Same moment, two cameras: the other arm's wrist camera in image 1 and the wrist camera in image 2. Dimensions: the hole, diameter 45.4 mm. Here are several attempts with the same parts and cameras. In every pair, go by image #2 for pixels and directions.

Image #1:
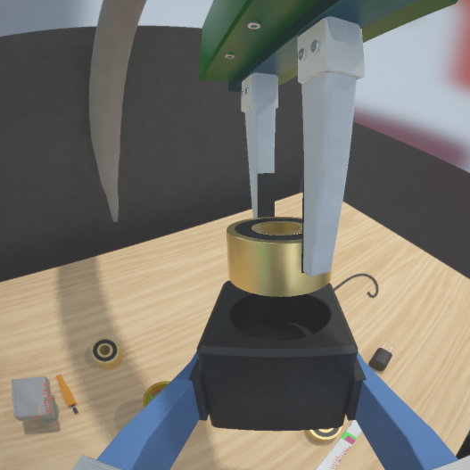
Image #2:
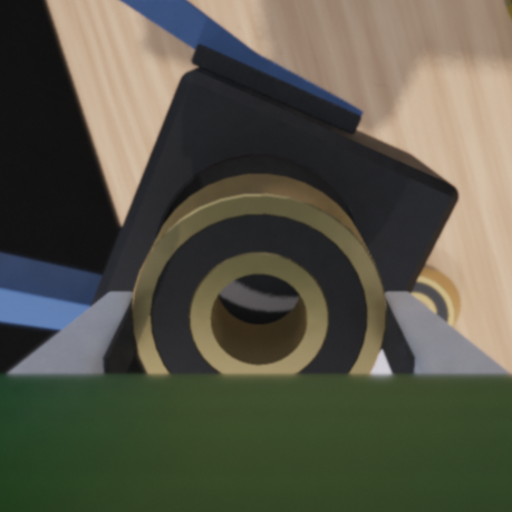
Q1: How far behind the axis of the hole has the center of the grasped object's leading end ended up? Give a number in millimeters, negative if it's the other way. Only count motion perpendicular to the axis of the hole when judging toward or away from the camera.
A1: 0.0
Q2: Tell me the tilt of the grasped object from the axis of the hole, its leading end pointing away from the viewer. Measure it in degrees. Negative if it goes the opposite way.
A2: 0
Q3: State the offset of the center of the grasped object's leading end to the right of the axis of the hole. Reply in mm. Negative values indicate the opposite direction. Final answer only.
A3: 0.0
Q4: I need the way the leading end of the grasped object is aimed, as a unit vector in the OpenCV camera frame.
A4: [0.00, -0.29, 0.96]
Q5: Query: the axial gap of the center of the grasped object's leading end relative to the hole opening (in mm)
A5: 19.4

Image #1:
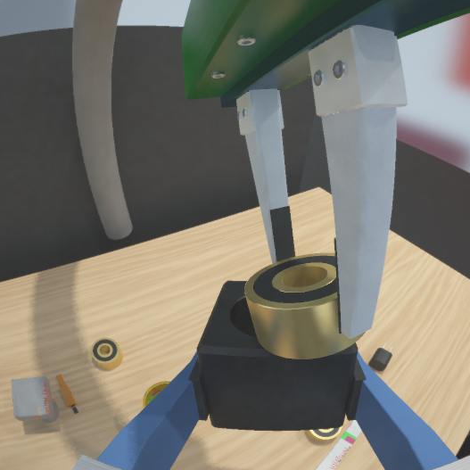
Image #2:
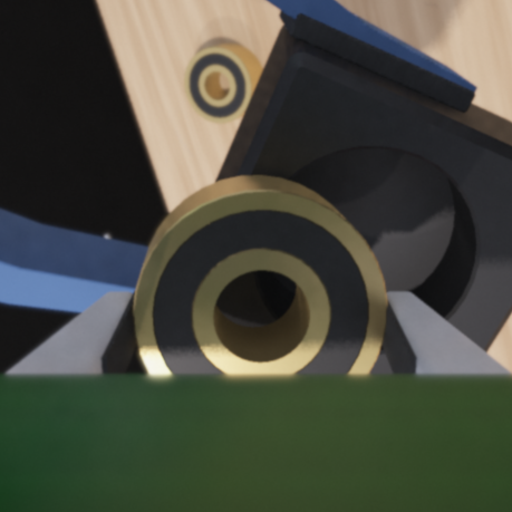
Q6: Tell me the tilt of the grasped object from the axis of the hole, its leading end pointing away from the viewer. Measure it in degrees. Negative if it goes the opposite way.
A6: 10
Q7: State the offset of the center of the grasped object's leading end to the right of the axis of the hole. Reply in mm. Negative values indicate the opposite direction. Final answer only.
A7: -23.1
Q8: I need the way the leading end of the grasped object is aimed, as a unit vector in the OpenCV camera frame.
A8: [-0.07, -0.24, 0.97]
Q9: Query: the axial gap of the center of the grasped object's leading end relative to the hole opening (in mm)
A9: 6.2

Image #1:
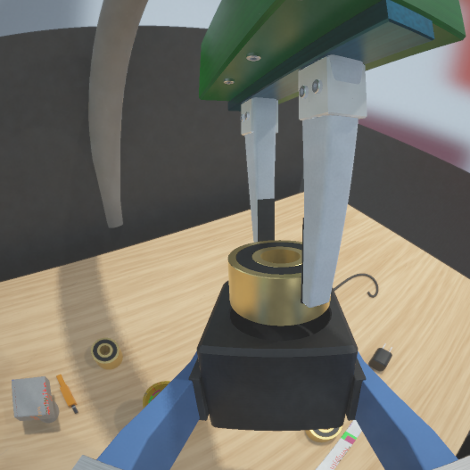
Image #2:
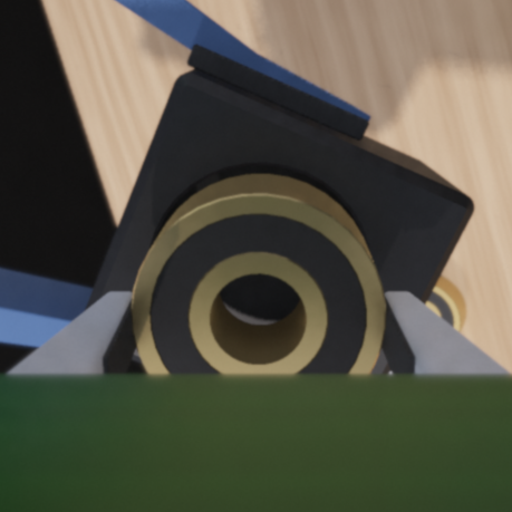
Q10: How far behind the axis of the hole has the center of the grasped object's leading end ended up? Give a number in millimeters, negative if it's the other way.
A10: 0.1
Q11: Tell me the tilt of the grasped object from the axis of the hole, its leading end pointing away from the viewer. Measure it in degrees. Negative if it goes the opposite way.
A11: 0
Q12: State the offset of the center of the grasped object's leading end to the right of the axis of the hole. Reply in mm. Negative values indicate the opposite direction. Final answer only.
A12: 0.2
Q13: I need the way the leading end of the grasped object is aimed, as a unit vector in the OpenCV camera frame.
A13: [0.03, -0.28, 0.96]
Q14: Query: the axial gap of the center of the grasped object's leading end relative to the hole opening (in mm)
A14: 6.9
